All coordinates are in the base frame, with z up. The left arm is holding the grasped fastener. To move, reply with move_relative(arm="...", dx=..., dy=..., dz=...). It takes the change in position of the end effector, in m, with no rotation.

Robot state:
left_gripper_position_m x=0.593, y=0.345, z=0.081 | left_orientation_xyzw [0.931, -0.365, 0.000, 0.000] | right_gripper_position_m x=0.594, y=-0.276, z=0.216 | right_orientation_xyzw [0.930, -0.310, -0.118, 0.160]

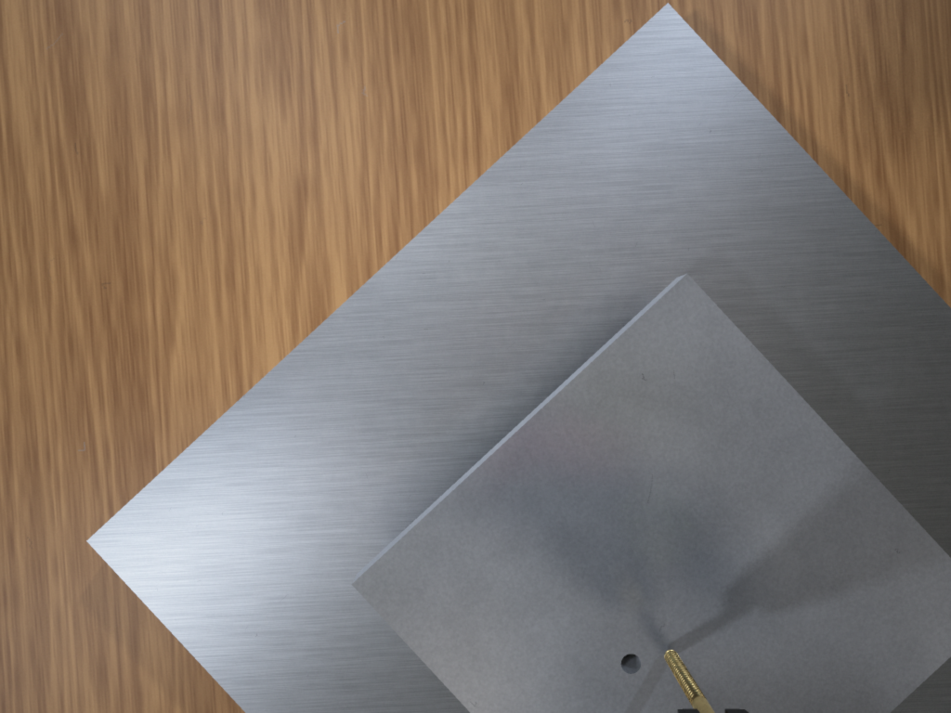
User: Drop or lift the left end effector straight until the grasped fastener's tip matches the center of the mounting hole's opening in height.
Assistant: move_relative(arm="left", dx=0.000, dy=0.000, dz=-0.001)
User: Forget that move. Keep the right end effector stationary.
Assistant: move_relative(arm="right", dx=0.000, dy=0.000, dz=0.000)
